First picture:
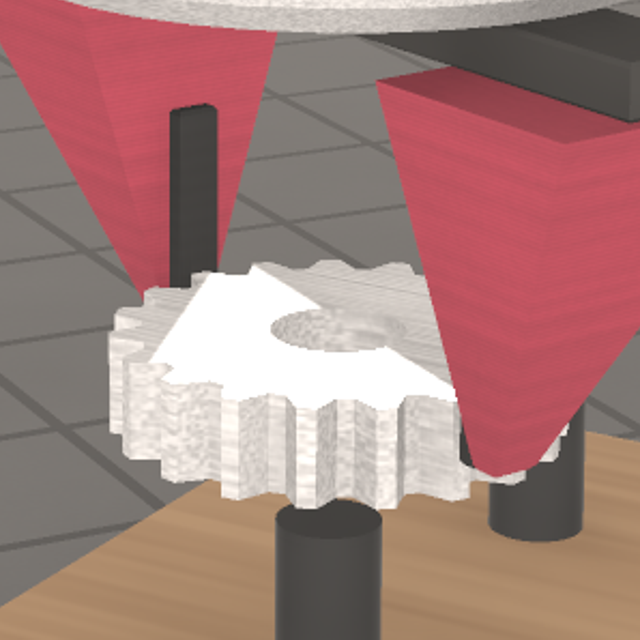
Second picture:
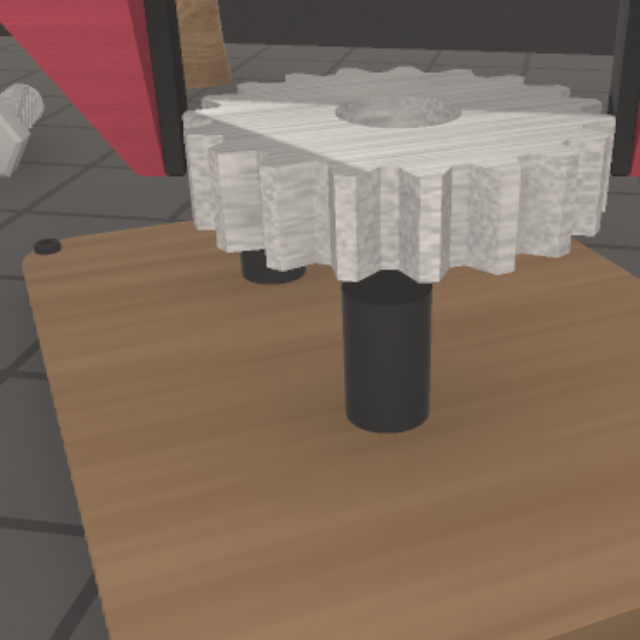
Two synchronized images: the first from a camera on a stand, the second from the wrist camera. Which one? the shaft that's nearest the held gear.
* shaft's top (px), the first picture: (328, 518)
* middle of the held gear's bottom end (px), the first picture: (337, 423)
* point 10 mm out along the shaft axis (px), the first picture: (329, 434)
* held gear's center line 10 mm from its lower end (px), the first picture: (338, 338)
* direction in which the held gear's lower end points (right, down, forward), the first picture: [0.00, 0.98, 0.18]
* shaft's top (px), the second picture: (386, 285)
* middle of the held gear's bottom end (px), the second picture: (398, 200)
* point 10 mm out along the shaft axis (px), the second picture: (386, 213)
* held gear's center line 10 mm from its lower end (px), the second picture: (398, 120)
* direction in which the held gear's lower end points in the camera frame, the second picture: [0.00, 0.86, 0.51]
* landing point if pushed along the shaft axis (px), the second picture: (398, 285)
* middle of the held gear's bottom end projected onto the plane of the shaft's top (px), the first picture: (336, 522)
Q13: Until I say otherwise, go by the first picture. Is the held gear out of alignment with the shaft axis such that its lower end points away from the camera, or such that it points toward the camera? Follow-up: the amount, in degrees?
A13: 0 degrees
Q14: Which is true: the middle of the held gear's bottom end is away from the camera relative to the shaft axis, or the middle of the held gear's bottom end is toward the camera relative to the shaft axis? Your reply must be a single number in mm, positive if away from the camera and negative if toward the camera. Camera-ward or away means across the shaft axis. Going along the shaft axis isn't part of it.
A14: -1
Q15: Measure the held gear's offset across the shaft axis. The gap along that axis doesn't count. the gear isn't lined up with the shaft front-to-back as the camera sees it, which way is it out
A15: forward, toward the camera
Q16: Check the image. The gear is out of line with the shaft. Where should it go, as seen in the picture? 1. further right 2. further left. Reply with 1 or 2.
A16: 2
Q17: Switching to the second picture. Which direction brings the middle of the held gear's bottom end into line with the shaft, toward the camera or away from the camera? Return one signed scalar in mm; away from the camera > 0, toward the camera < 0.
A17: 0
